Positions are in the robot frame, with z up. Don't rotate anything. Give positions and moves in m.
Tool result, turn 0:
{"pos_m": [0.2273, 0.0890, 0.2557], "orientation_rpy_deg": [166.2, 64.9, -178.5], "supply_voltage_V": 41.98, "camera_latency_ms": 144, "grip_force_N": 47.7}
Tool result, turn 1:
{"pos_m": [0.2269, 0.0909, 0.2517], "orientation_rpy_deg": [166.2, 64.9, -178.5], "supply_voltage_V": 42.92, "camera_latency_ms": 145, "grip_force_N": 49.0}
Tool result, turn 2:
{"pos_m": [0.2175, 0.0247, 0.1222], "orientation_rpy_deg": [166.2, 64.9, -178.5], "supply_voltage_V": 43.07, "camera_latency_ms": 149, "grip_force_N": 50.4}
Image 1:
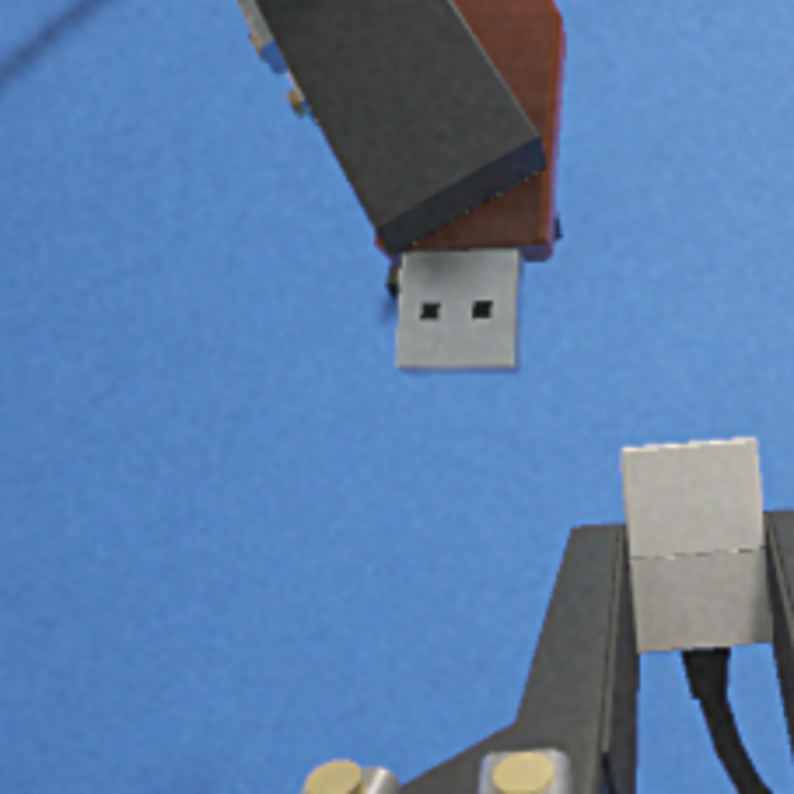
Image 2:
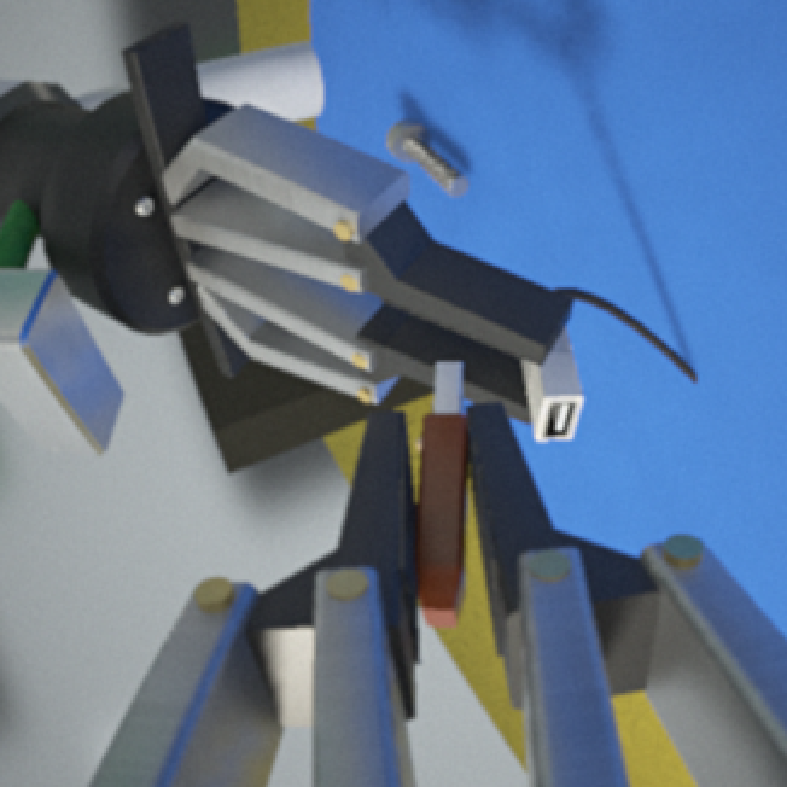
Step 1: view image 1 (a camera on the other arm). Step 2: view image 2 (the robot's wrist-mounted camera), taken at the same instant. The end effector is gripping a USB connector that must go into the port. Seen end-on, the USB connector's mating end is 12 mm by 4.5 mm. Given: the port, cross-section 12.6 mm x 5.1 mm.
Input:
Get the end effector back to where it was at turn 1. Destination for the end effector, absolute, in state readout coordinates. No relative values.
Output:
[0.2269, 0.0909, 0.2517]
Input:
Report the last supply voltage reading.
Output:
43.07 V
